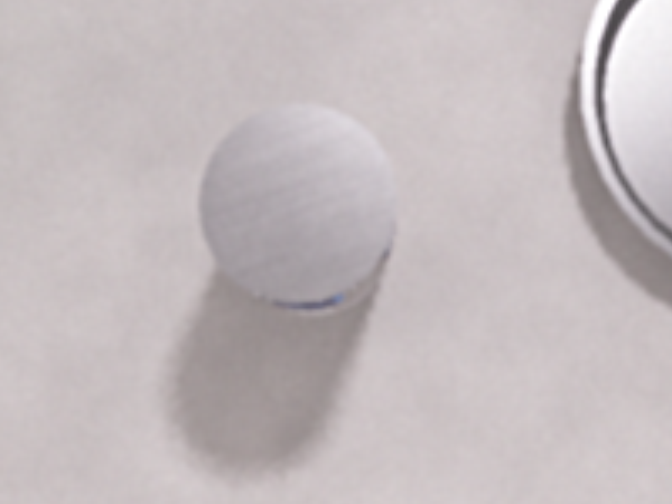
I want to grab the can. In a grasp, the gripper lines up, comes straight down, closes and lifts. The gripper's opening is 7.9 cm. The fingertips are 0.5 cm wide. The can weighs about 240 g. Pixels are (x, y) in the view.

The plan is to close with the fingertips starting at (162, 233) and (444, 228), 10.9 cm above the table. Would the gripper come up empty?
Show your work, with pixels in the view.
Way in: clear.
The fingers overlap it by 2.5 cm from their tips.
Width at the pads: 5.1 cm
Once gripped, the pads press on it about 5° from head-on.
Weight: about 240 g
Center of mass: (307, 221), 0.6 cm horizontally from the middle of where it's gripped
The pads can hold that.
Answer: No
